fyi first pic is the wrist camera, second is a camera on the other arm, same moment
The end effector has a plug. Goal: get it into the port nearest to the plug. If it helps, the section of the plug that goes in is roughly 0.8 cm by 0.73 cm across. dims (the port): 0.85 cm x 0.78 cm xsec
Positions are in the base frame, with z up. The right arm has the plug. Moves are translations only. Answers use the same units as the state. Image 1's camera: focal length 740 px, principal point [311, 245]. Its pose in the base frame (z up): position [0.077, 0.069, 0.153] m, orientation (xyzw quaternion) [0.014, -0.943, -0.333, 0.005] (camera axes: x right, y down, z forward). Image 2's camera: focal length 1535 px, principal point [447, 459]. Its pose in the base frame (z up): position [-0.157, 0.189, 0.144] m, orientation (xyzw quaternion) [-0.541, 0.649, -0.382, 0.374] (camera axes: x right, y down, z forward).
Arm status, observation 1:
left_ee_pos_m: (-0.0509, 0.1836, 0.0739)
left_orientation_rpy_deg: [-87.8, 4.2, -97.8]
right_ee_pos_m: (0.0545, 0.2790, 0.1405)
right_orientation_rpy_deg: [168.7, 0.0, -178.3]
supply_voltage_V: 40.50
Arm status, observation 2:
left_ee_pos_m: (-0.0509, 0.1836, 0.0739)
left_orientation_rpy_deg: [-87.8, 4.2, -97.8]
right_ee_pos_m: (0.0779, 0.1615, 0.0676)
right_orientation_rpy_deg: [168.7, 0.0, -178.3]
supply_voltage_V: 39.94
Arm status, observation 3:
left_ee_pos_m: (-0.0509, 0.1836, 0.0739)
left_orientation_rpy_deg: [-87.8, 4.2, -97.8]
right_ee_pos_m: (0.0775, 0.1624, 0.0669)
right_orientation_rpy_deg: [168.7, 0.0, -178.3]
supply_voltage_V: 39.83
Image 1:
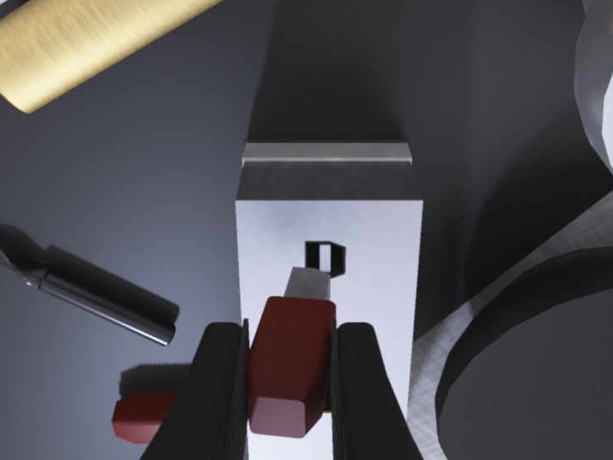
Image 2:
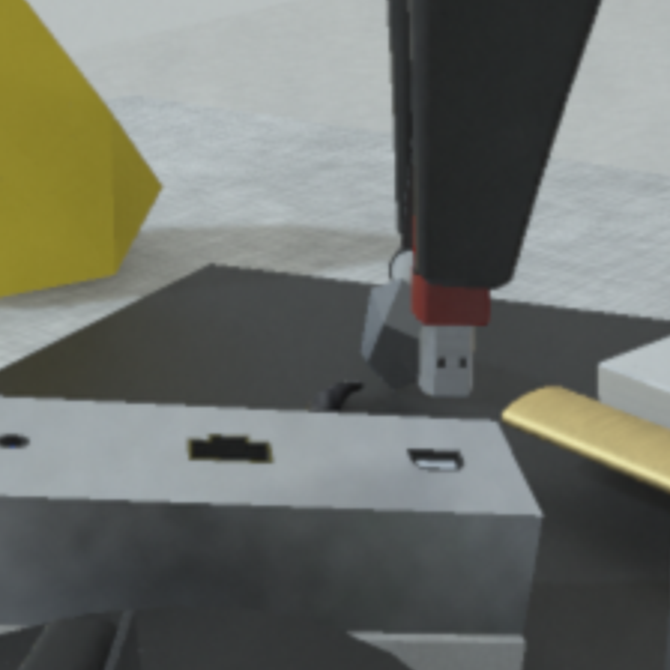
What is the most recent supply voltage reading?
39.83 V

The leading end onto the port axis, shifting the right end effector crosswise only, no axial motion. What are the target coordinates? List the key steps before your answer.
Now at (0.0775, 0.1624, 0.0669)
Move by (-0.0028, 0.0007, 0.0001)
x: 0.0775 - 0.0028 = 0.0747
y: 0.1624 + 0.0007 = 0.1631
z: 0.0669 + 0.0001 = 0.0670
Answer: (0.0747, 0.1631, 0.0670)
